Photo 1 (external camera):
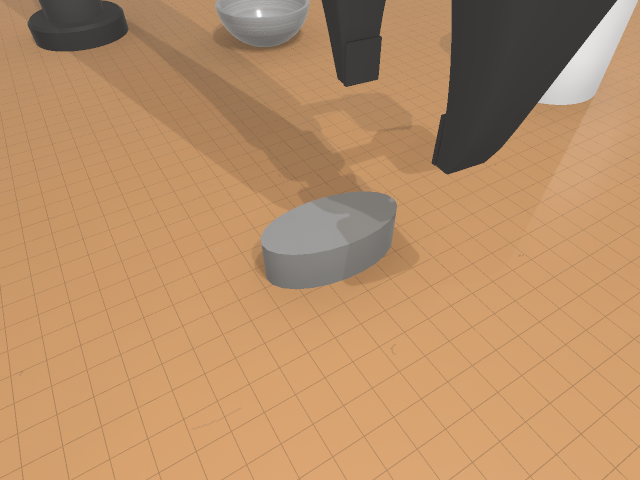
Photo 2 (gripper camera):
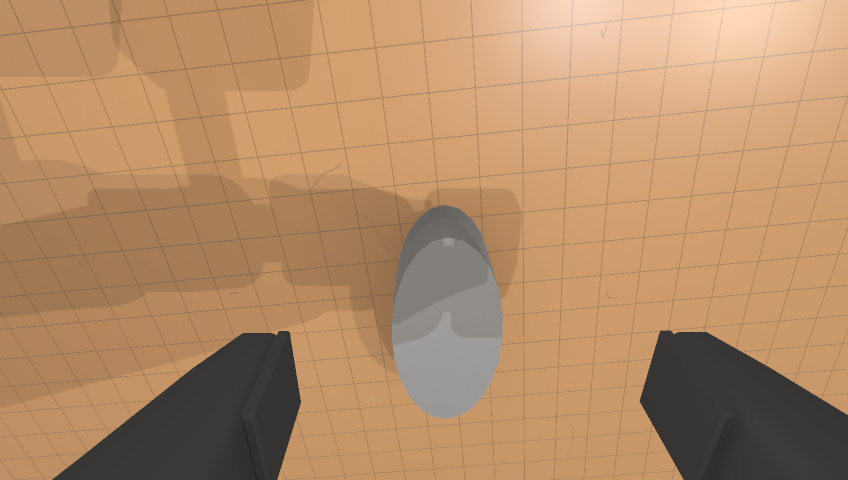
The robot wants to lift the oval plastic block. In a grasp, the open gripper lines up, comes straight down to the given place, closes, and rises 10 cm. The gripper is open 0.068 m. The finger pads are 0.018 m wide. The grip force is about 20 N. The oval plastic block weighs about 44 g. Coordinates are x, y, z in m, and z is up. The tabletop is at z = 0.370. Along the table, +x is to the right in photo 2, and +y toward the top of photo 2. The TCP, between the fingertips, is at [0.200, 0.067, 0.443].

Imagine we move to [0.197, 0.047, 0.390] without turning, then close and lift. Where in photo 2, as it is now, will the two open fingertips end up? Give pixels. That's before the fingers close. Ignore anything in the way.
[336, 298] and [551, 297]

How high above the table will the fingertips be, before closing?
0.020 m

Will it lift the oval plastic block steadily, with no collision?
Yes.
